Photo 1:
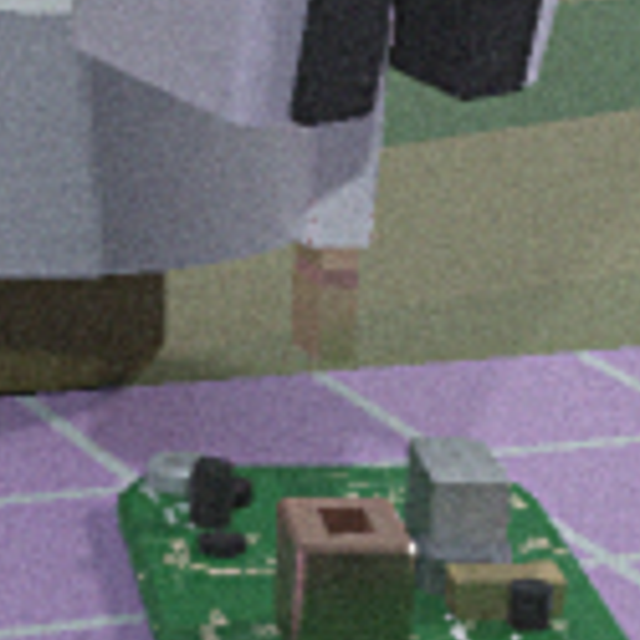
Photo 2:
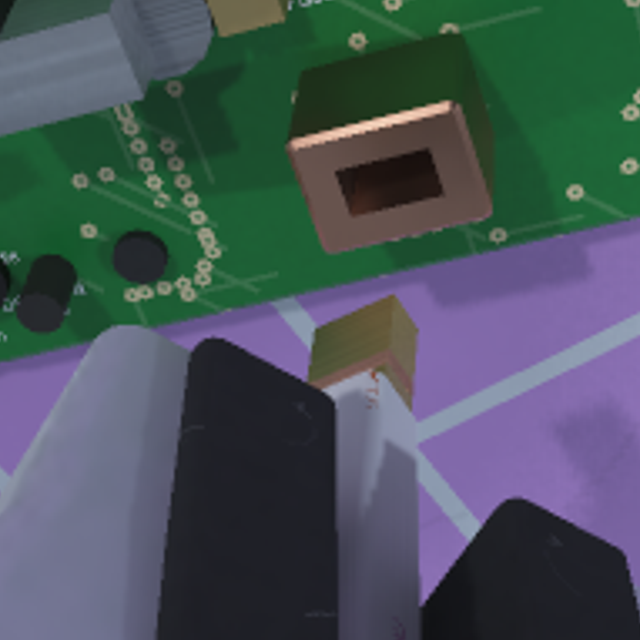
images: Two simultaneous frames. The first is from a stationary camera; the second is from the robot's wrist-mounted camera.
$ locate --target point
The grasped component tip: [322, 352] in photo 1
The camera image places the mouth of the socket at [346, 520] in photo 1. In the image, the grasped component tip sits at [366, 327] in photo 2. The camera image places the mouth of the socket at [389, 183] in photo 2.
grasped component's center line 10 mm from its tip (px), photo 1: [327, 209]
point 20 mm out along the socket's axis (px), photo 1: [356, 240]
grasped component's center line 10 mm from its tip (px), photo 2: [353, 439]
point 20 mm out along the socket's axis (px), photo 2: [368, 386]
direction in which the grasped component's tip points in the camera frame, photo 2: [0.09, -0.62, 0.78]
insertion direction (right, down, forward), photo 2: [0.08, -0.62, 0.78]
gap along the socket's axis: 11.8 mm
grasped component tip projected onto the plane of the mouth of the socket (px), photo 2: [378, 212]
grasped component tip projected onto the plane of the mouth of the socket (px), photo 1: [317, 515]
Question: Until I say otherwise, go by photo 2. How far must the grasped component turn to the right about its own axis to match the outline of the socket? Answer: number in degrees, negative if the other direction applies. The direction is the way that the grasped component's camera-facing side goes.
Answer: 13
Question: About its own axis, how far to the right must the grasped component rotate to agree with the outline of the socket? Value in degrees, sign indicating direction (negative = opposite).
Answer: 13
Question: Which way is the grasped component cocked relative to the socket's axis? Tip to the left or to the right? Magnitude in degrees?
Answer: 0°
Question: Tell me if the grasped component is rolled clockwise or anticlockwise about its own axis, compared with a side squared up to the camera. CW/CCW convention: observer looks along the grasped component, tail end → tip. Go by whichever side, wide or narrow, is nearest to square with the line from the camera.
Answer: anticlockwise
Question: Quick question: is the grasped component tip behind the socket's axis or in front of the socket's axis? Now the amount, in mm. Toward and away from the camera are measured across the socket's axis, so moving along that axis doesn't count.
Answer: 2.1 mm behind
